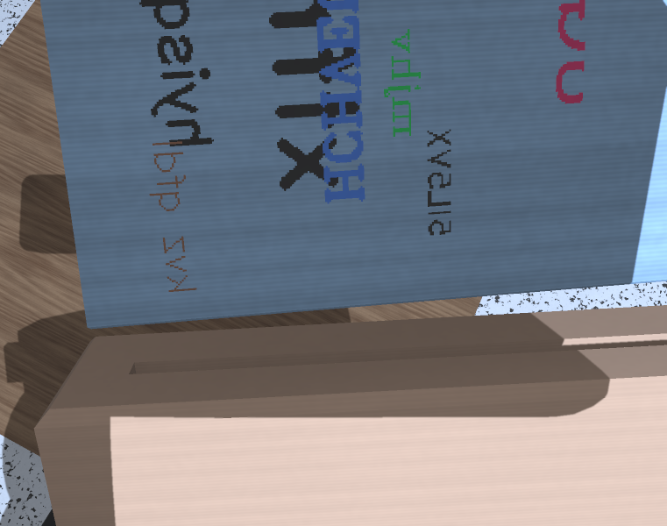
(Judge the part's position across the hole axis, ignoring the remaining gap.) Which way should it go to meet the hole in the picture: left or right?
Left
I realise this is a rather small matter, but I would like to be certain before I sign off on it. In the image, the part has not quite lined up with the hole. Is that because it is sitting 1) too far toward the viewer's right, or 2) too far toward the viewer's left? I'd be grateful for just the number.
1
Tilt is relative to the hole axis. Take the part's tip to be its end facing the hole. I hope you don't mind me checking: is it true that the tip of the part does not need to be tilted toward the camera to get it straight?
Yes
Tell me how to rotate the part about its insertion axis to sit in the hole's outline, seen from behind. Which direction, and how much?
Clockwise, 5.5 degrees
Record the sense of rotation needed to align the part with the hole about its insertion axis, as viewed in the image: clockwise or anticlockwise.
clockwise
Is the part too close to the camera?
Yes.
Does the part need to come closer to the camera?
No.
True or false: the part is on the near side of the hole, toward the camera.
True
